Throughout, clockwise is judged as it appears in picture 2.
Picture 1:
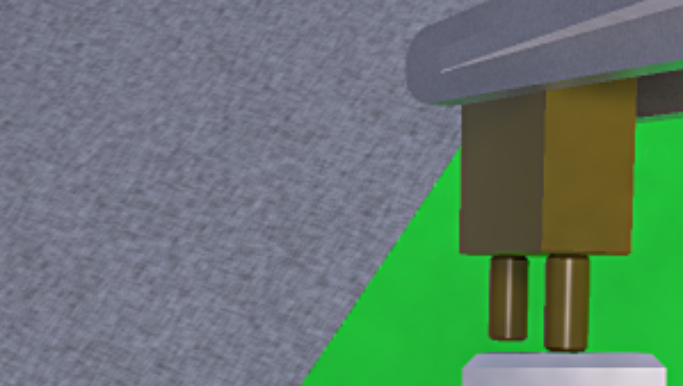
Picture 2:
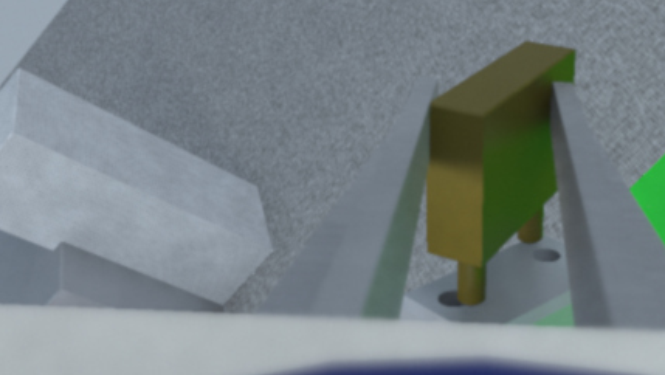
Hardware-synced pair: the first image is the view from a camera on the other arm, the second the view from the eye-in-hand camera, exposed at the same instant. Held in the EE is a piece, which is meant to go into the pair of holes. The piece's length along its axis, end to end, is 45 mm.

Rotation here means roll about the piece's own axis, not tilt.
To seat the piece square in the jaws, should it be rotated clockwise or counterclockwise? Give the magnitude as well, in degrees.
Counterclockwise, 26°
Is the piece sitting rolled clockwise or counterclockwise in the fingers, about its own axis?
Clockwise
